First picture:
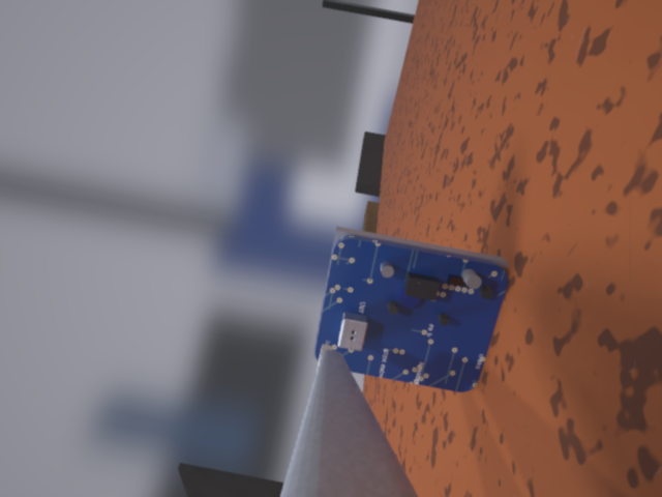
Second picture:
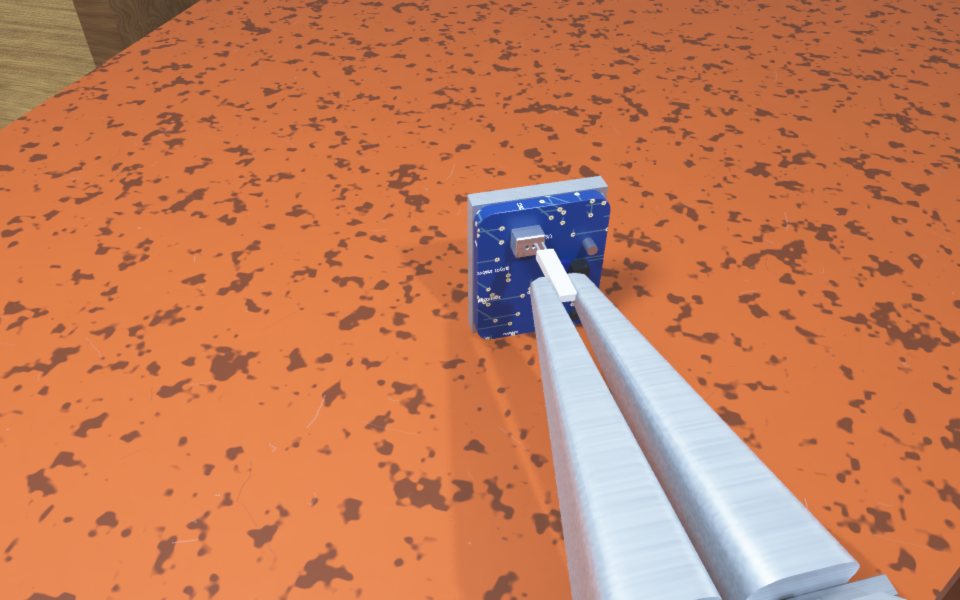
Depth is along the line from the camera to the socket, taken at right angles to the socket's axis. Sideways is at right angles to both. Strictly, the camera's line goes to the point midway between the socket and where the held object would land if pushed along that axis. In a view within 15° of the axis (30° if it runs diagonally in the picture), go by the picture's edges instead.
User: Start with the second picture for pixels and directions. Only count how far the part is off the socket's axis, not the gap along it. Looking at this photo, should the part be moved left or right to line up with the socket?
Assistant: It should be moved left.
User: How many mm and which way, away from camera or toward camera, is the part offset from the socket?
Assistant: 8.4 mm toward the camera.
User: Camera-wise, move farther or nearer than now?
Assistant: Farther
